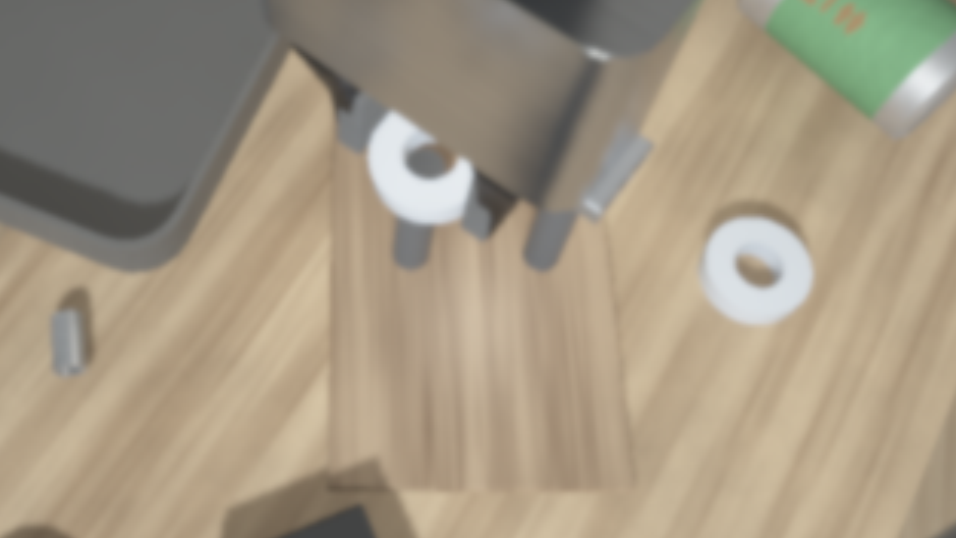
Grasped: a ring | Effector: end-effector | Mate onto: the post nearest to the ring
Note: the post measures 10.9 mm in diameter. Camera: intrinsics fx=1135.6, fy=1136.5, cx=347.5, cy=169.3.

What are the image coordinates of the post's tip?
(423, 167)
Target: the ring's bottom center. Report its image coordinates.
(433, 167)
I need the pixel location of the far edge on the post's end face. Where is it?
(426, 148)
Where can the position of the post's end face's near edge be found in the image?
(420, 186)
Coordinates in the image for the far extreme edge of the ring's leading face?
(440, 113)
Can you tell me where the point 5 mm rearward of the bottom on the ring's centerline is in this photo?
(431, 158)
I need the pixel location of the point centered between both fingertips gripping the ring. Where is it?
(428, 167)
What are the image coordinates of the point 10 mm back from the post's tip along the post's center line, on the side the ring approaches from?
(426, 147)
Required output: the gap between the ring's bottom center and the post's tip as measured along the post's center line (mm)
2.7 mm
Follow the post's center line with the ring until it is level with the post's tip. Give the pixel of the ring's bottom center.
(432, 172)
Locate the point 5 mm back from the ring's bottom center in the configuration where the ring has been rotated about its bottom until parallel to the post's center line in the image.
(434, 157)
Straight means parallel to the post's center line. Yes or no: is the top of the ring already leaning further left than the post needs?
yes
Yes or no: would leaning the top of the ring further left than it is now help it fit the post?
no
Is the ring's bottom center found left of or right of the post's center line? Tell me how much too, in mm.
Right, 2.3 mm
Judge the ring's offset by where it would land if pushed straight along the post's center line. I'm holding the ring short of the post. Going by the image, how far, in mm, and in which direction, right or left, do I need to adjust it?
2.3 mm, left
